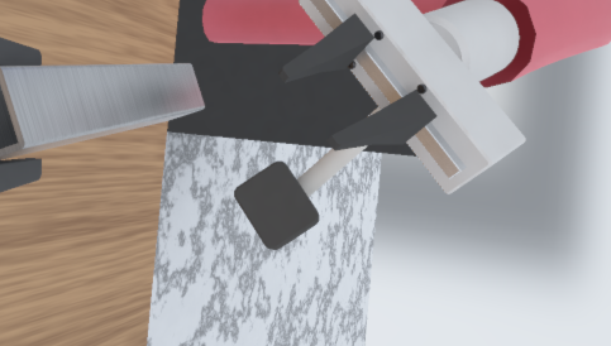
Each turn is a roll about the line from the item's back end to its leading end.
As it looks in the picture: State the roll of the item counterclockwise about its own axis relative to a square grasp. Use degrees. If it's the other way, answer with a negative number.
+17
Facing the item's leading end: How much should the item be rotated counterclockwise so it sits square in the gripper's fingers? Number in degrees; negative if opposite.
+17
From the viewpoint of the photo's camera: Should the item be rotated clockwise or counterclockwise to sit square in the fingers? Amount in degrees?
17° clockwise
